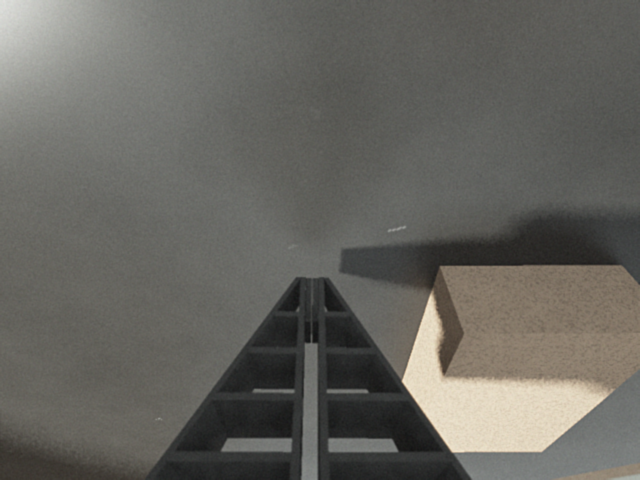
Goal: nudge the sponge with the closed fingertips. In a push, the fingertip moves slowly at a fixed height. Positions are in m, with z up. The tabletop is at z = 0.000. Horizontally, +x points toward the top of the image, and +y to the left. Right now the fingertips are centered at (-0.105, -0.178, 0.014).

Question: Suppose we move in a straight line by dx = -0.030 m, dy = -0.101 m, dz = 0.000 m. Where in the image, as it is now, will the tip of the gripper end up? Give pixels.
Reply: (571, 338)

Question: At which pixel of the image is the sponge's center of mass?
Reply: (498, 372)

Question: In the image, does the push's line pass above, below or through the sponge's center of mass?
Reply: Above it

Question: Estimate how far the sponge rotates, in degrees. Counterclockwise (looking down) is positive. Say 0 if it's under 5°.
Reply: -46

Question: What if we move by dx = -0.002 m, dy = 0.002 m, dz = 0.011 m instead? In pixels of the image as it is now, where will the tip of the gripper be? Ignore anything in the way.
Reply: (304, 320)

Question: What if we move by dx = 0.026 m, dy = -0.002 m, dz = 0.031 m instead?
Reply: (319, 319)

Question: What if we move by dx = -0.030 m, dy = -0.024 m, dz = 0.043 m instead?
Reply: (392, 464)
